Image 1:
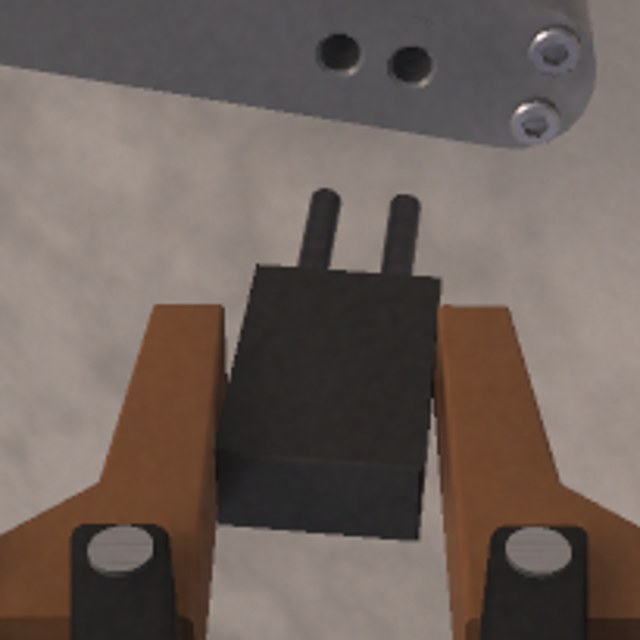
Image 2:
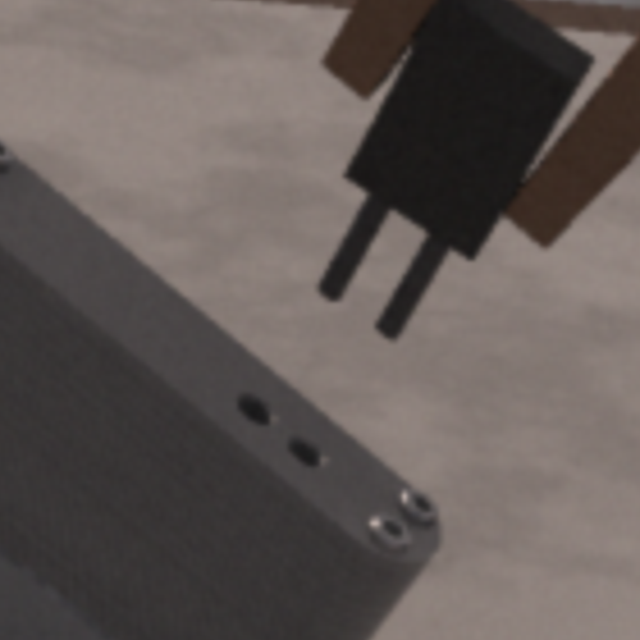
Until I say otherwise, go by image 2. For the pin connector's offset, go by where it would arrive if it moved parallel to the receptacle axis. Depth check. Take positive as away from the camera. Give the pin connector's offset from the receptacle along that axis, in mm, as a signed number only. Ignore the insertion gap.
-4.0

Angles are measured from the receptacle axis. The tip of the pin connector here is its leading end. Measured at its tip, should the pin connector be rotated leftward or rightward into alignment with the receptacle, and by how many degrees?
Leftward, 3°

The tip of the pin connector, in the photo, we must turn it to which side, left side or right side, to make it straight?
left

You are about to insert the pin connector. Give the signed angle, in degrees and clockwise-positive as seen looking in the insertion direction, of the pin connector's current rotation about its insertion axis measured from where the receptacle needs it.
-9°

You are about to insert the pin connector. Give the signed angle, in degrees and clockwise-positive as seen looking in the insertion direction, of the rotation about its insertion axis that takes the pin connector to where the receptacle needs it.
+9°

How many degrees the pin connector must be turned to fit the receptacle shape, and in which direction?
9° clockwise

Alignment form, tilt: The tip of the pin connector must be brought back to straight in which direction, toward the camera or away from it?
The tip must be brought back 3° toward the camera.

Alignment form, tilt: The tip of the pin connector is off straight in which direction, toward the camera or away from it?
The tip is off straight by 3° away from the camera.

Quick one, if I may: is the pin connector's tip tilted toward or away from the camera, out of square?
Away
